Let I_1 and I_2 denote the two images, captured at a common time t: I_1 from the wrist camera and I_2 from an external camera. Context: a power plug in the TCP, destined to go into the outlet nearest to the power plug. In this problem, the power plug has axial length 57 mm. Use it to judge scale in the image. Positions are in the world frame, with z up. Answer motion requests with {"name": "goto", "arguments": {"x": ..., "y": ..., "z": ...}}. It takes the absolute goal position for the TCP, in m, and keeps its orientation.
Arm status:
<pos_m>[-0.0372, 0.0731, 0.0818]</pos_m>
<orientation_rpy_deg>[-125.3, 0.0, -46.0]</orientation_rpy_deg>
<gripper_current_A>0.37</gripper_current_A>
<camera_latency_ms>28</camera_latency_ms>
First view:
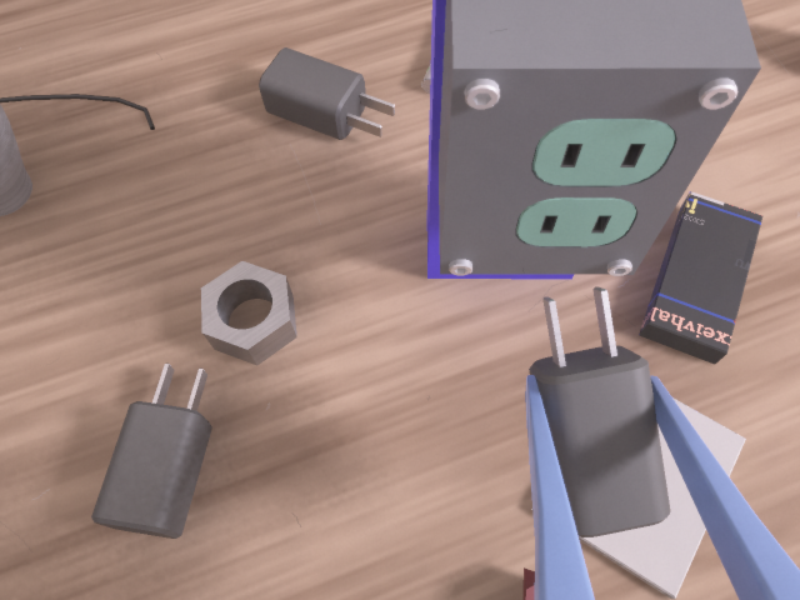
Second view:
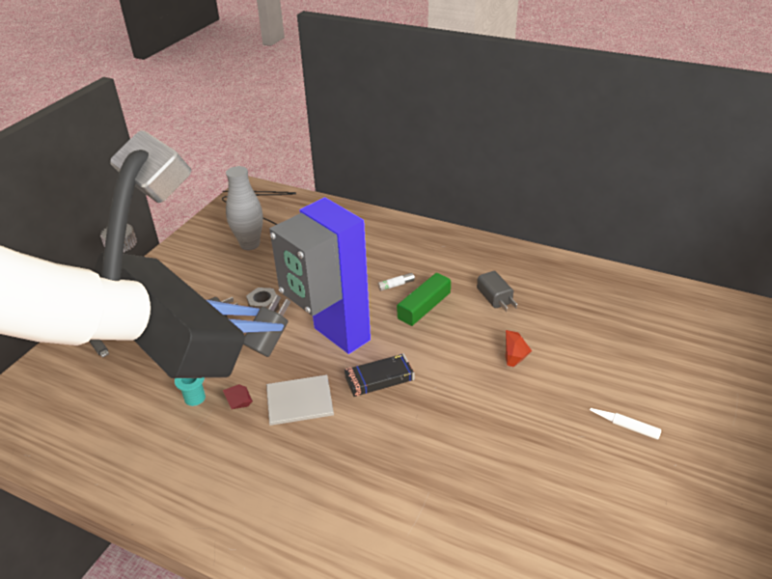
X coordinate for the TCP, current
-0.0372 m

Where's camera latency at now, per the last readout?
28 ms
